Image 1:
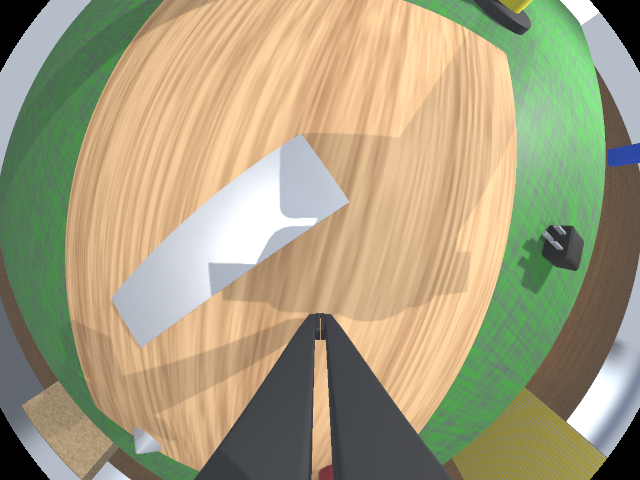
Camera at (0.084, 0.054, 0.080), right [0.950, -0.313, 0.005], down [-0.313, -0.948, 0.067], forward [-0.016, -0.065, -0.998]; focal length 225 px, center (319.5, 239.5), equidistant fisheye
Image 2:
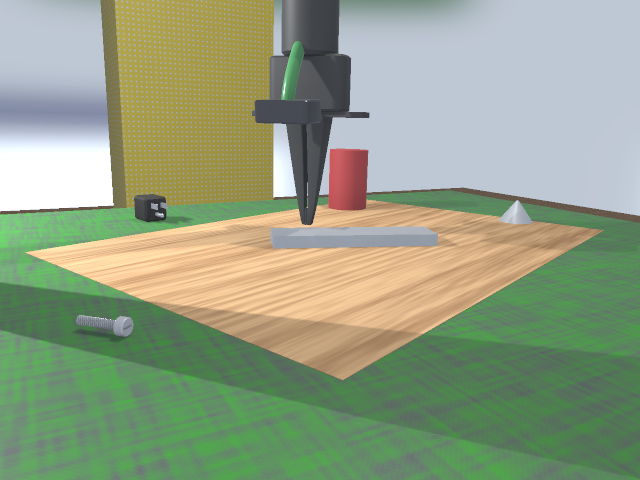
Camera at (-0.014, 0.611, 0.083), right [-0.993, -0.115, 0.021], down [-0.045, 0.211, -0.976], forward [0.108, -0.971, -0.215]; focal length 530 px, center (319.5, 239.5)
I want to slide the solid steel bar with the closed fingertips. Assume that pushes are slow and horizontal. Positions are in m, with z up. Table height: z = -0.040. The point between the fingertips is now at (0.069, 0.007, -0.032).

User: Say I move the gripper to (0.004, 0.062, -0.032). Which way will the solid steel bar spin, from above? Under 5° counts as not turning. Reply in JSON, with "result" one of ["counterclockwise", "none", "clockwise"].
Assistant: {"result": "none"}
